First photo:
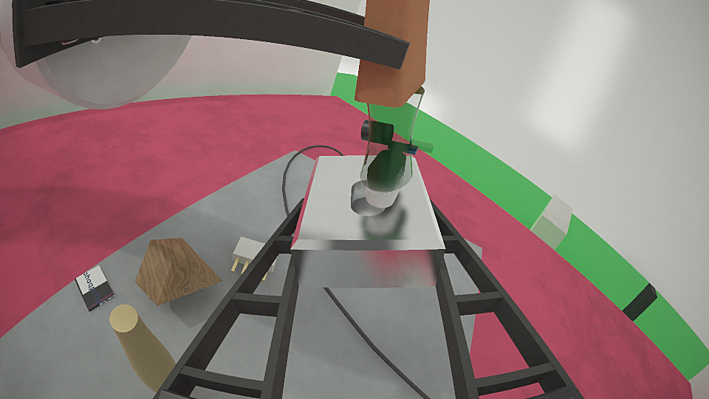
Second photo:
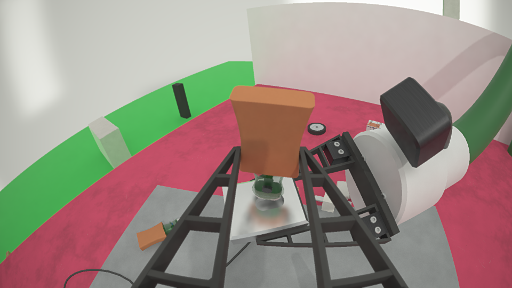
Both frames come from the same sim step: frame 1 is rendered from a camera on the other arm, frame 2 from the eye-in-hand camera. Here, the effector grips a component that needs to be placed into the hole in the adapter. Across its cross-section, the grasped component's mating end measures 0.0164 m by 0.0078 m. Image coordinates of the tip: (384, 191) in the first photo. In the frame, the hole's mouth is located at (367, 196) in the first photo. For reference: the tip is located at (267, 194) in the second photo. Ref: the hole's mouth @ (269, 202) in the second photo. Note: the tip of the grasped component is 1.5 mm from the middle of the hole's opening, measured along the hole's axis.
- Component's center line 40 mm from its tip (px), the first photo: (399, 44)
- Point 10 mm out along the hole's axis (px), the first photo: (368, 165)
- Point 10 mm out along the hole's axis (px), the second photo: (270, 195)
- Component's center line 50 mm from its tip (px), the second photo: (270, 139)
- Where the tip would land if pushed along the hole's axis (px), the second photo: (267, 195)
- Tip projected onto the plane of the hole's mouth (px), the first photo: (384, 196)
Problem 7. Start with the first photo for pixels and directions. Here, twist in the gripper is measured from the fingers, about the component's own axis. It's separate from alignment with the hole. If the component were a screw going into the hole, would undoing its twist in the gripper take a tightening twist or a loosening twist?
It would take a loosening twist of 7.9 degrees.
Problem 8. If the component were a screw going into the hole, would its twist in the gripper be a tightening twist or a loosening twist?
It would be a tightening twist of 7.9 degrees.
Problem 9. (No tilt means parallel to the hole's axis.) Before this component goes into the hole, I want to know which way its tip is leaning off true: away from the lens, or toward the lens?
Away from the lens
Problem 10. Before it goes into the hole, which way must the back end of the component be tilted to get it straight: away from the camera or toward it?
The back end must be tilted 1.7° away from the camera.
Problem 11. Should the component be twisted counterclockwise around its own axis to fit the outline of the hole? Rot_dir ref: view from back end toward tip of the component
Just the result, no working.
Yes
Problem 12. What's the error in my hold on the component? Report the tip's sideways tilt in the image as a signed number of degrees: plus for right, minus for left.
-2.7°
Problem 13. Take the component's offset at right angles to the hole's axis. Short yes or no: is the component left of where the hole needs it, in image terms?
No
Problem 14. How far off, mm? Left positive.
-4.8 mm
